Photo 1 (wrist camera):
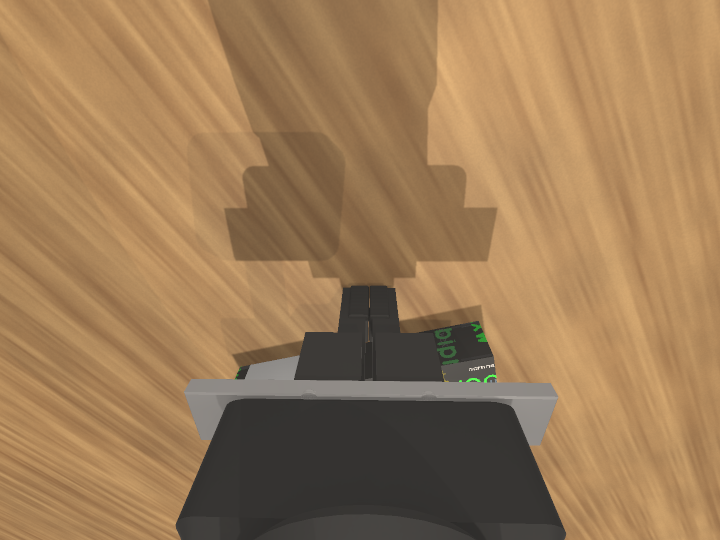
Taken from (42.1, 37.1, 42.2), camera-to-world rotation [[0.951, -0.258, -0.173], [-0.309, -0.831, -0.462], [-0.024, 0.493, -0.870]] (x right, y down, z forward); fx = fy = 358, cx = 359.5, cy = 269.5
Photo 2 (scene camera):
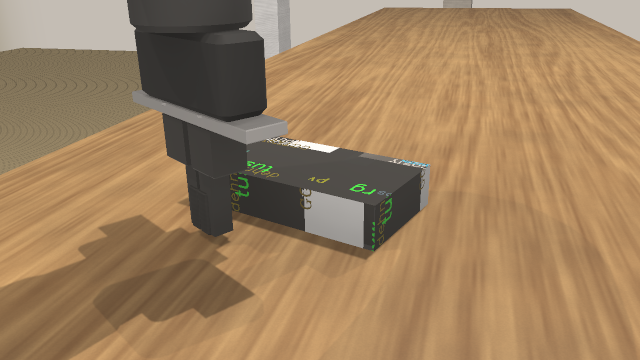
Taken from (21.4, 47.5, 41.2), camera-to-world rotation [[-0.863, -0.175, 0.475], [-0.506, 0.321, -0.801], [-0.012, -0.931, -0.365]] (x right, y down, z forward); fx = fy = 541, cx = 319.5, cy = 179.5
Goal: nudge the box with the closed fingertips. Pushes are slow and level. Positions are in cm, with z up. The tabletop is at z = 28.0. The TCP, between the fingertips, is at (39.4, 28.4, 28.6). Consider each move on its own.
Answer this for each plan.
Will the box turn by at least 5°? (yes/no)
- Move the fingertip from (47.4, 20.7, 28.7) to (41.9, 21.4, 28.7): no
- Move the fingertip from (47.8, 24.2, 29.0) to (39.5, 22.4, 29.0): no
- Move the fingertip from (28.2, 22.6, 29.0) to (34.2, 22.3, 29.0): no
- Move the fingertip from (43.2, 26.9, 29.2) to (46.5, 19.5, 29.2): yes
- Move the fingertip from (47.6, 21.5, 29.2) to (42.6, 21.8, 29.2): no
